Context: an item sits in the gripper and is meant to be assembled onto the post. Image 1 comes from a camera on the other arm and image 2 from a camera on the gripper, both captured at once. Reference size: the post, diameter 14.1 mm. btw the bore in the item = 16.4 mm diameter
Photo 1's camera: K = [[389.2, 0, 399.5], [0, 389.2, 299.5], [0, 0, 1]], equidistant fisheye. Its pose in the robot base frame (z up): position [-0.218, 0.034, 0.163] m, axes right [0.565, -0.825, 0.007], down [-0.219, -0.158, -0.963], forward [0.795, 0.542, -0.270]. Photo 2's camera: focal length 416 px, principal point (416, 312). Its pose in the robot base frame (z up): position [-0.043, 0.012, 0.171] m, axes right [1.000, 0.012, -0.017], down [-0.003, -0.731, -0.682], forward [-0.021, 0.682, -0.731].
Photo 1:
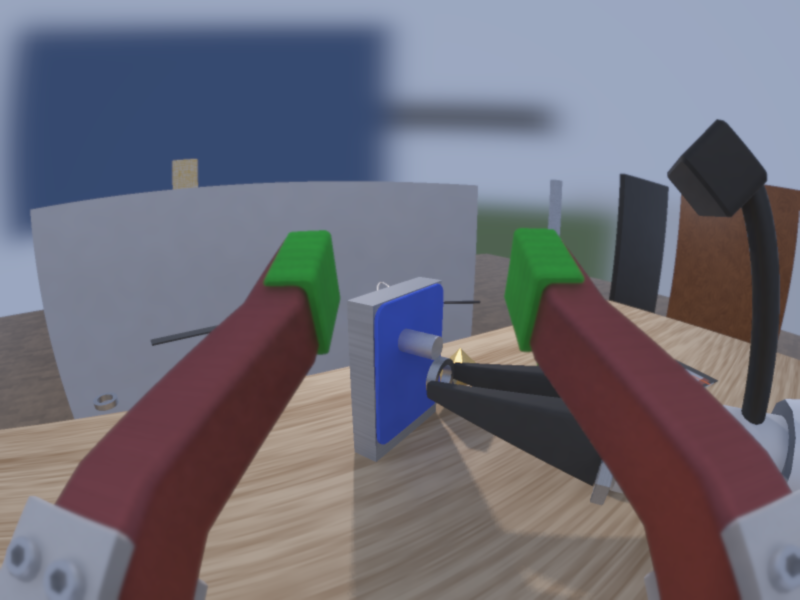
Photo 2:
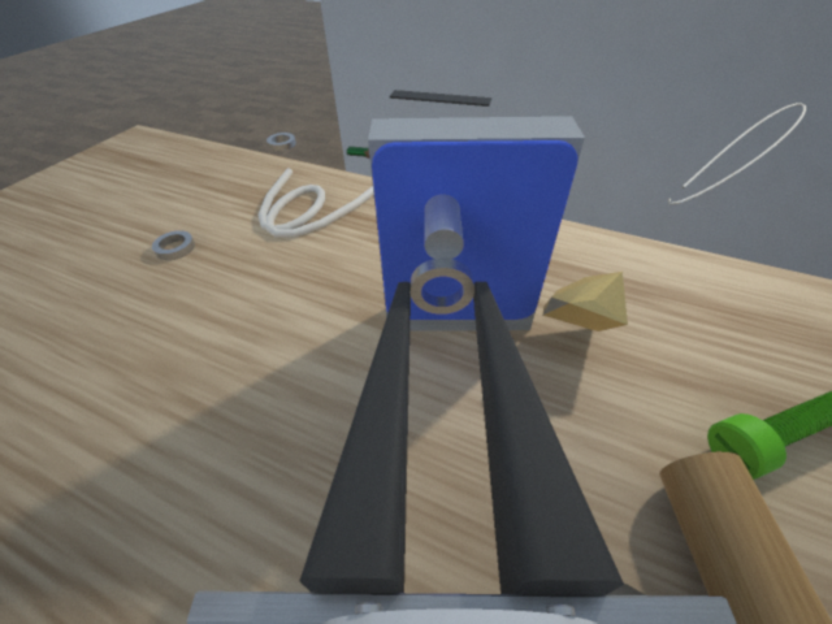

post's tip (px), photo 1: (437, 348)
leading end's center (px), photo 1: (436, 376)
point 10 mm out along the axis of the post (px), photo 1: (452, 352)
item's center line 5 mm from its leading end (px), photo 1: (443, 378)
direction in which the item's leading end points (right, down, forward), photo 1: [-0.83, -0.16, 0.54]
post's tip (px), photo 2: (444, 245)
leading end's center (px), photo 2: (441, 281)
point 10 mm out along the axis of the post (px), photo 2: (445, 263)
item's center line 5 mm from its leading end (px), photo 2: (442, 290)
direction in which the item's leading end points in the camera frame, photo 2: [0.01, -0.73, 0.68]
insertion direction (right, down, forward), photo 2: [0.01, -0.73, 0.68]
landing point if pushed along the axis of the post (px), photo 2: (441, 281)
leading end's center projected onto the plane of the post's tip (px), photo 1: (435, 376)
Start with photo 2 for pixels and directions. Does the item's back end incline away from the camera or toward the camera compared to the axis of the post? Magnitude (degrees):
toward, 0.1 degrees
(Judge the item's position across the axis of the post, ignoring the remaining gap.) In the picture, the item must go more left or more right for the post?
More right
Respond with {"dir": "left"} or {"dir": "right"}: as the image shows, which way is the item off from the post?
{"dir": "left"}
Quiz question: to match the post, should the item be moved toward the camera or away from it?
Toward it
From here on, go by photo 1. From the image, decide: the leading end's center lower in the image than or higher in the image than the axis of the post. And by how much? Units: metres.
lower, 0.0159 m
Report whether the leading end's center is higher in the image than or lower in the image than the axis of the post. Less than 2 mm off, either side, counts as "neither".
lower
